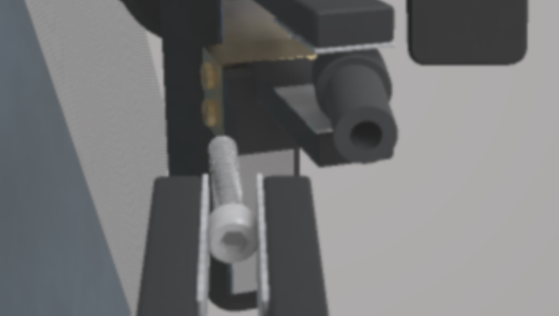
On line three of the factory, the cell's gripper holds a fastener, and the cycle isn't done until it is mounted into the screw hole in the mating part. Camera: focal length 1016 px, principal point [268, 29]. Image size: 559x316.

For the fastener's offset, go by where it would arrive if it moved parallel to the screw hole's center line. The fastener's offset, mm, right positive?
-20.6 mm
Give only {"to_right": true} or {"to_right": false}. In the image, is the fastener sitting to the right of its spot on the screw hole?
{"to_right": false}
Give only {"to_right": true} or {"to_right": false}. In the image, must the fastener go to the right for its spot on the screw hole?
{"to_right": true}
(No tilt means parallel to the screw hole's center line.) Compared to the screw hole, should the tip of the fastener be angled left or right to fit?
Right.
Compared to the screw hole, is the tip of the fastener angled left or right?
Left.
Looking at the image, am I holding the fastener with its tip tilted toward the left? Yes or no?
Yes
